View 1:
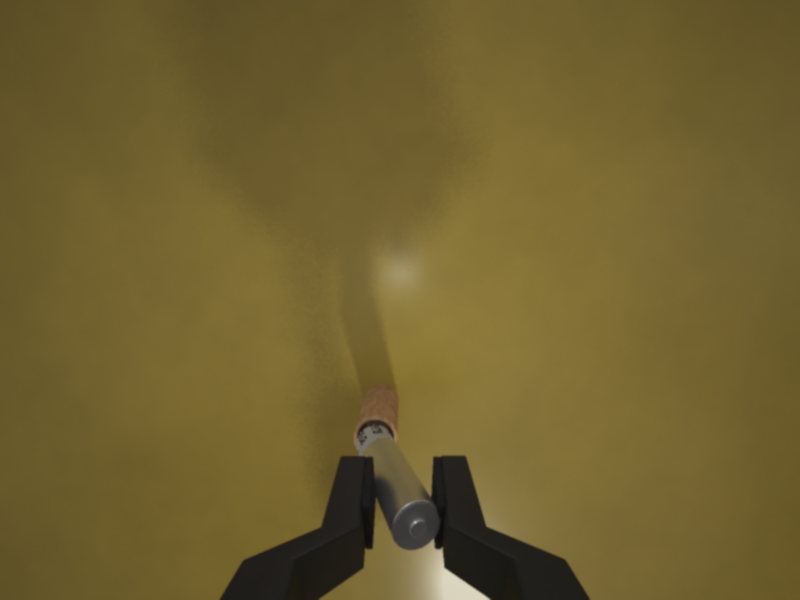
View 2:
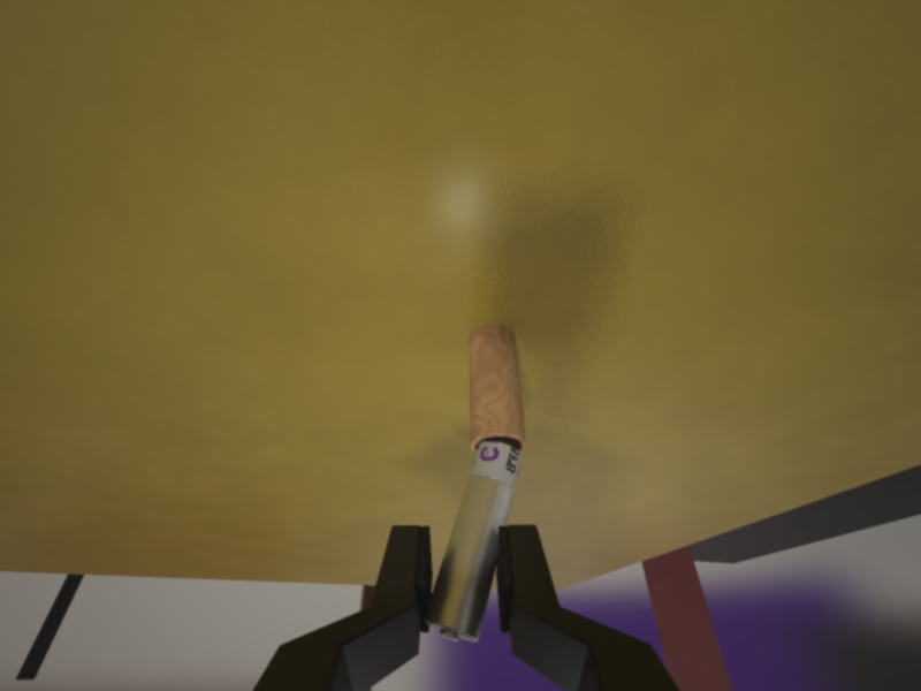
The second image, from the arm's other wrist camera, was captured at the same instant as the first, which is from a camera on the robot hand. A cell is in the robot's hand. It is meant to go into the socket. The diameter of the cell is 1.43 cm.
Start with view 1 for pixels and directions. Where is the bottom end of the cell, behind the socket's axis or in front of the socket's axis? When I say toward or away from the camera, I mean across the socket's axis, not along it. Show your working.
View 1: tip at [373, 441], socket at [375, 437]
View 2: tip at [500, 452], socket at [498, 446]
Let g be the gap along the axis, d the offset away from view 1's camera, and s the offset to the right in view 1
s ≈ -0.4 mm
In view 1 it looks 1.6 mm out along the axis: 0.42 g + 0.91 d = 1.6
In view 2 it looks 1.7 mm out along the axis: 0.91 g - 0.39 d - 0.1 s = 1.7
Solving: g = 2.2 mm, d = 0.8 mm
Answer: Behind
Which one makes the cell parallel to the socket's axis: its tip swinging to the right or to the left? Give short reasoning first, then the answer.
Tip at [373, 441]
50 mm back along its center line: [417, 526]
If it were straight, that would be at [359, 528]
The difference has a component of 57.5 px to the right
At about 3.74 px/mm, that's 57.5 / 3.74 = 15.4 mm
Its tail end leans asin(15.4 / 50) = 18° that way, so its tip points to the left
Answer: Right
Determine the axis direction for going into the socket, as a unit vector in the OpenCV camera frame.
[0.01, -0.07, 1.00]
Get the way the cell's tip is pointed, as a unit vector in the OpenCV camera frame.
[-0.30, -0.09, 0.95]
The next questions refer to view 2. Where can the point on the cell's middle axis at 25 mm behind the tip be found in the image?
[478, 530]
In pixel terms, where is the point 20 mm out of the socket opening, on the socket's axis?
[502, 510]
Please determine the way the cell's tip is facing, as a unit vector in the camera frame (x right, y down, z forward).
[0.31, -0.74, 0.60]
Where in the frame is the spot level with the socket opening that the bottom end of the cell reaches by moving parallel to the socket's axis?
[500, 445]
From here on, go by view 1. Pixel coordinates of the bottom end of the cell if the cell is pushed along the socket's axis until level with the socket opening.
[374, 439]
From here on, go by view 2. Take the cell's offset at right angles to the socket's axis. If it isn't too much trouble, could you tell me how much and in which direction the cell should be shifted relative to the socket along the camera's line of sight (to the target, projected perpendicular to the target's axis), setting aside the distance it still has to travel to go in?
0.6 mm away from the camera
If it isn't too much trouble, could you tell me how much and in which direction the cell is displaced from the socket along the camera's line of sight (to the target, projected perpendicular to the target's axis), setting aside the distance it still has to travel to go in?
0.6 mm toward the camera
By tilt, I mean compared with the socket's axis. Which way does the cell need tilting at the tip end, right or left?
Left
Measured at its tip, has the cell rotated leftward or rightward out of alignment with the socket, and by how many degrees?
Rightward, 18°
